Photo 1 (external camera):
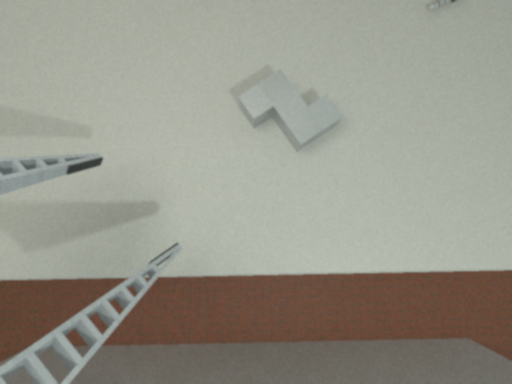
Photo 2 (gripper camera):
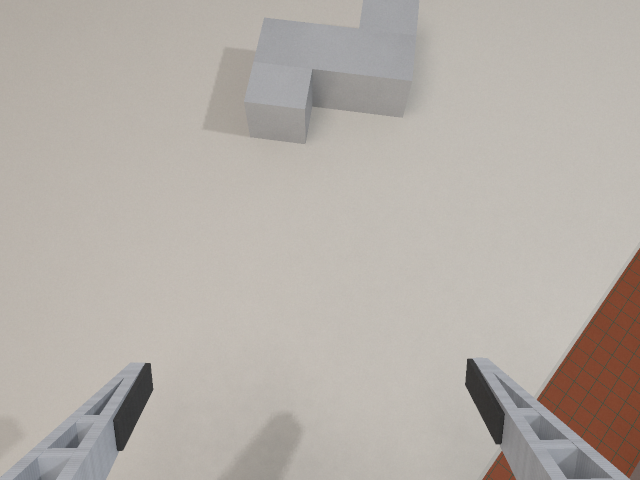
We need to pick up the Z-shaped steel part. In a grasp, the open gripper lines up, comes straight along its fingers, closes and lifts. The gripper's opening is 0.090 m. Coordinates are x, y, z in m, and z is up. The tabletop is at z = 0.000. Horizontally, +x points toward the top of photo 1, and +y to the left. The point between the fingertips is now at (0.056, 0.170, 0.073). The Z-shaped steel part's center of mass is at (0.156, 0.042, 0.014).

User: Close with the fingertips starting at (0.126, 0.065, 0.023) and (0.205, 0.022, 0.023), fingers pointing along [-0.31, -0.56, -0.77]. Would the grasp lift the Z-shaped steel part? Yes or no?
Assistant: No
